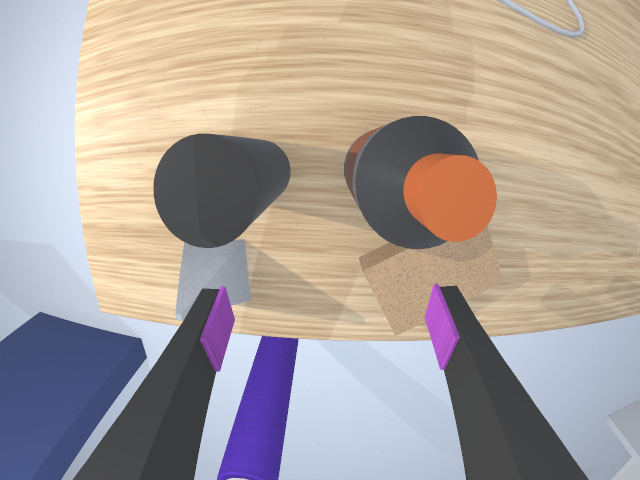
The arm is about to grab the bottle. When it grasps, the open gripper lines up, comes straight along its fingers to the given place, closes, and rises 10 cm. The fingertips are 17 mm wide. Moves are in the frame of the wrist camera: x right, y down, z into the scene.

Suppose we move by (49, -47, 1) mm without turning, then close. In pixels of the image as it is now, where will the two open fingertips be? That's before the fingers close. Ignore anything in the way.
(362, 176) and (527, 183)

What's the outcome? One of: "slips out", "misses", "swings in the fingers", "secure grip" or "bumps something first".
secure grip

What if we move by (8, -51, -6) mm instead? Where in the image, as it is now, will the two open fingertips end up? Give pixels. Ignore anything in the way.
(248, 162) and (453, 161)

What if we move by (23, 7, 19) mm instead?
(295, 311) and (458, 306)

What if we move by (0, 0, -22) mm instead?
(210, 318) and (453, 315)
